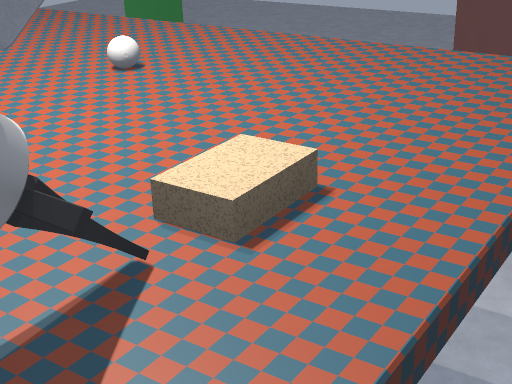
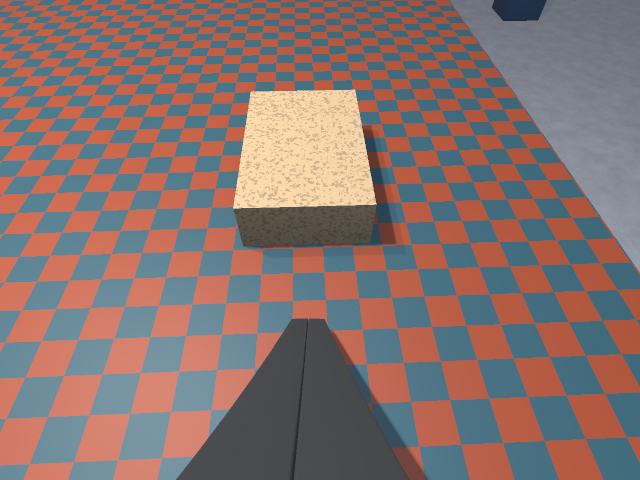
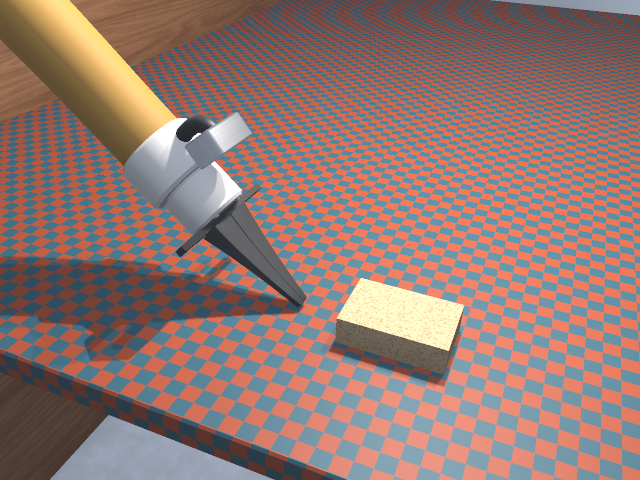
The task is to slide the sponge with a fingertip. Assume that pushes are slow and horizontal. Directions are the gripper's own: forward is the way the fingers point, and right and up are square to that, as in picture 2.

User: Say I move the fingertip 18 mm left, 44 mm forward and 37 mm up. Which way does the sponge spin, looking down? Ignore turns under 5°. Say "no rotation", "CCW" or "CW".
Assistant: CW
